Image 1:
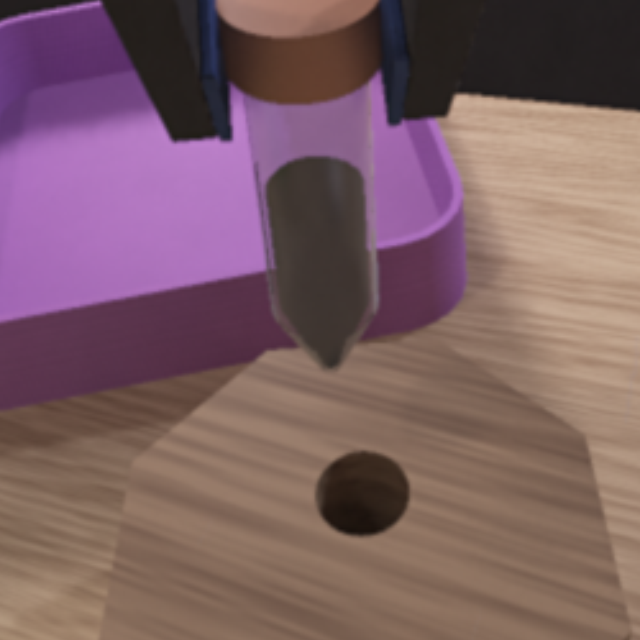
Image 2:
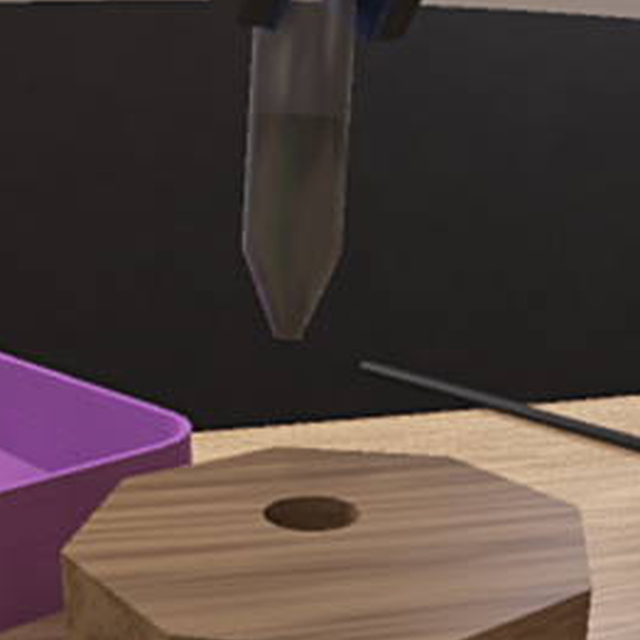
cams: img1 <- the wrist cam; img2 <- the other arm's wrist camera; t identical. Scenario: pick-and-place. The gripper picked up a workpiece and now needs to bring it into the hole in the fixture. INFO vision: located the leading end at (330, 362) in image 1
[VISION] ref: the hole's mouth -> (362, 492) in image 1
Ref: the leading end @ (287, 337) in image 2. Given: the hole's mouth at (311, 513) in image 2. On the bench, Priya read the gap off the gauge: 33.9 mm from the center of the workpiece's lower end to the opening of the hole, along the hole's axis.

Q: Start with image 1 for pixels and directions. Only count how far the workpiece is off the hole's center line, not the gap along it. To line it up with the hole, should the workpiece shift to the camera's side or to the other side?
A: the camera's side
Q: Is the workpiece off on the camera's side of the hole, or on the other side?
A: the other side
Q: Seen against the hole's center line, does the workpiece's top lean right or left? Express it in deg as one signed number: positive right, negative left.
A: +4
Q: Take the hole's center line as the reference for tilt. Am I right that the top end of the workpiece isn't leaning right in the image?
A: No
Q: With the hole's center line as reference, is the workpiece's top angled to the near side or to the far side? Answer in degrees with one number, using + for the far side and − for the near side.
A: 0
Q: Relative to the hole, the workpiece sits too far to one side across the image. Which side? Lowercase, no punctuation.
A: left
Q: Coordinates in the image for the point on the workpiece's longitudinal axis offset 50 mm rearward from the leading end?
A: (310, 142)
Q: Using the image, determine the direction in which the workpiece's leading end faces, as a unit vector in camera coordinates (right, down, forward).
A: [0.07, 0.79, 0.61]
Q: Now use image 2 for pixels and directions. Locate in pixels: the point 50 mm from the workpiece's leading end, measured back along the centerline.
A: (301, 68)
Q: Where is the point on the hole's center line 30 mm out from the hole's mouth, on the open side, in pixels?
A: (313, 362)
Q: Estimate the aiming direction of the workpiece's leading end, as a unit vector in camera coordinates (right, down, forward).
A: [-0.06, 0.97, 0.23]
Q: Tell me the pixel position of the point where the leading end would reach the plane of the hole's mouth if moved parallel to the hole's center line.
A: (286, 507)
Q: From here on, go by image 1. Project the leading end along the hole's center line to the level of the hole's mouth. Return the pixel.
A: (350, 470)
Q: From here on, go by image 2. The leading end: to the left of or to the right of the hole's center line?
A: left
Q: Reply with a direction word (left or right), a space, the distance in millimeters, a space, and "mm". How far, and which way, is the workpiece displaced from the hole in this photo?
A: left 4.9 mm
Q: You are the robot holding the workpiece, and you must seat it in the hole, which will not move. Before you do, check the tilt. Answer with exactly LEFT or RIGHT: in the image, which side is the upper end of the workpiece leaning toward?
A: RIGHT
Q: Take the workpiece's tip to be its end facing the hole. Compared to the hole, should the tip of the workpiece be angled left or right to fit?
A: Right.
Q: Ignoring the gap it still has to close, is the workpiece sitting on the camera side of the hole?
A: No
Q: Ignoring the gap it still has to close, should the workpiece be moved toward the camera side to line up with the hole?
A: Yes
